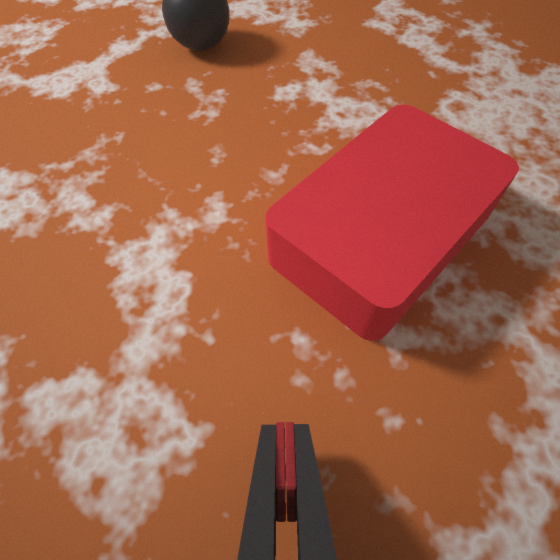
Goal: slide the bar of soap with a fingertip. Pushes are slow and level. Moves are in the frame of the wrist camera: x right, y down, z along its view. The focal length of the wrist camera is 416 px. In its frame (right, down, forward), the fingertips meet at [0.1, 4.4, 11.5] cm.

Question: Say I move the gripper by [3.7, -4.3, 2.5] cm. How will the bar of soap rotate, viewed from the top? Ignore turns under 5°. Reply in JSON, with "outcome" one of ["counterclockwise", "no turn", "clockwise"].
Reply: {"outcome": "counterclockwise"}

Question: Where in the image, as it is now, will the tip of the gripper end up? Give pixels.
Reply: [394, 282]

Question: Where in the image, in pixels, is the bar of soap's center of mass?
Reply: [389, 212]

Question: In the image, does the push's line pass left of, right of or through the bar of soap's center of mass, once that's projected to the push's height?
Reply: Right of it

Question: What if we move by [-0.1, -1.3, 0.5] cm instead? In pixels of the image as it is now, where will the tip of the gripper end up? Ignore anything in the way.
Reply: [280, 384]

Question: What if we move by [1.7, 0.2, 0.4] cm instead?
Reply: [344, 438]
